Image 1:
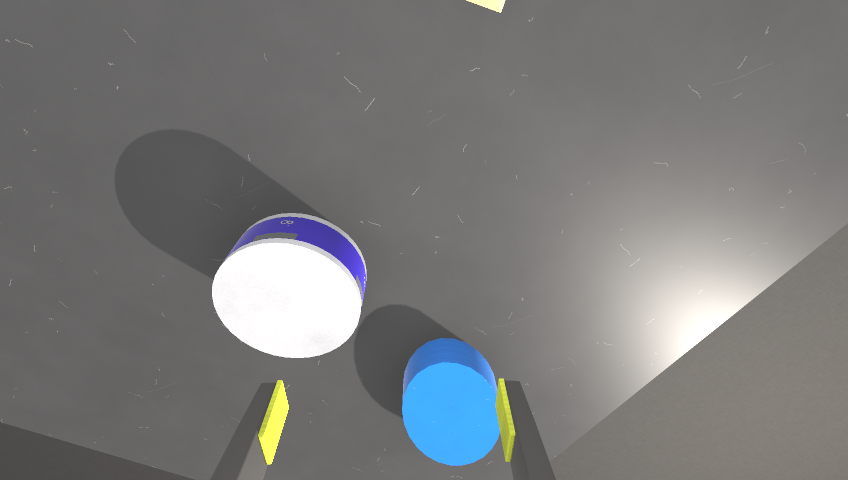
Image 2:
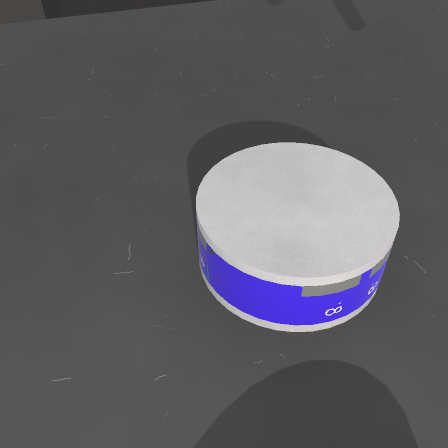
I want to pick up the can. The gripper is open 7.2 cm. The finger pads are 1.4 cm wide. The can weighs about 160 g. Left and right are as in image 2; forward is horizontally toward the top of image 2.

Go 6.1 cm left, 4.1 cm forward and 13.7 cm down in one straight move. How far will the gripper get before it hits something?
About 11.1 cm
